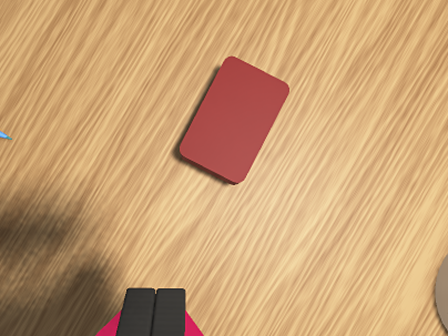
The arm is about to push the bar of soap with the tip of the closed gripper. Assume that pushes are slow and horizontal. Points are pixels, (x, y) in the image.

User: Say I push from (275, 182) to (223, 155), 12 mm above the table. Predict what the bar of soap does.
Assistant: It slides, and turns clockwise by about 30° (seen from above).
